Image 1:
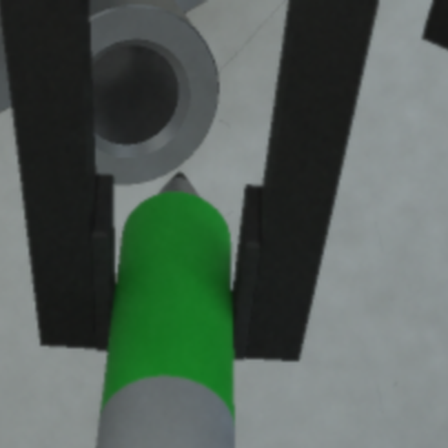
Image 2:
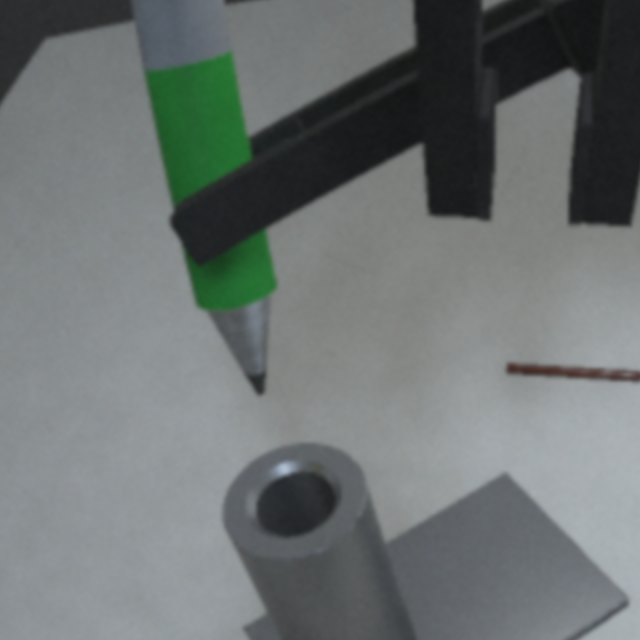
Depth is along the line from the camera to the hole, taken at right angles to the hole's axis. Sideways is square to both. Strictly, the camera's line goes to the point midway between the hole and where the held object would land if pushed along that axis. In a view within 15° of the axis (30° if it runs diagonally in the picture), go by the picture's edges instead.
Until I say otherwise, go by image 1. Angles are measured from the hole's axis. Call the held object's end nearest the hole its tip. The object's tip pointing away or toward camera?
away

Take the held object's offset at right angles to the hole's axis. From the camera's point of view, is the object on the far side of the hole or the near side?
The near side

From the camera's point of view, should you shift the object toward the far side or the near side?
The far side

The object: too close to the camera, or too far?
Too close

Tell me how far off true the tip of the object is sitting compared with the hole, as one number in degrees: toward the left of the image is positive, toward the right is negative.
-14.6°
